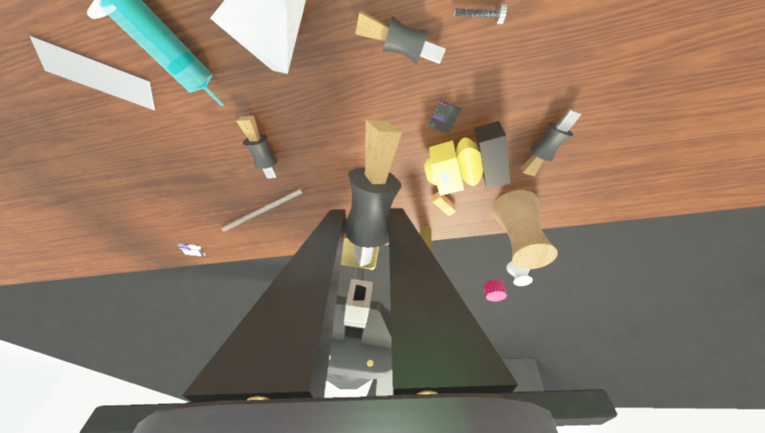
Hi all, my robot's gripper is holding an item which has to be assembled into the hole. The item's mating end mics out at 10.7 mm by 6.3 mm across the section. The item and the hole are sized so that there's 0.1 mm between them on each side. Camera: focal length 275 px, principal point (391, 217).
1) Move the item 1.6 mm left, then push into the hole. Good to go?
Not yet. That move goes the wrong way. Tilt the item's back end 8.4° to the near side, pivoting on its leading end. Twist it 27.8° clockwise, as seen from its back end. Shift the item 1.6 mm right. Then push it straight in.
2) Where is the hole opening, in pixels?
(360, 293)
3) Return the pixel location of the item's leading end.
(362, 258)
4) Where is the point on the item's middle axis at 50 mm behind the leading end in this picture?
(376, 166)
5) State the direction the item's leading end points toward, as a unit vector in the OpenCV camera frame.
[-0.17, 0.82, 0.54]
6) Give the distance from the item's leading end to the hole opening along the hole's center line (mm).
30.4 mm
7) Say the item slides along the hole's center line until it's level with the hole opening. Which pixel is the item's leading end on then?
(357, 292)
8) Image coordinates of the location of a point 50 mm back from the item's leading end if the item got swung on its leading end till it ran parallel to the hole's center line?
(374, 175)
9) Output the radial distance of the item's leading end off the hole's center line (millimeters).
1.6 mm
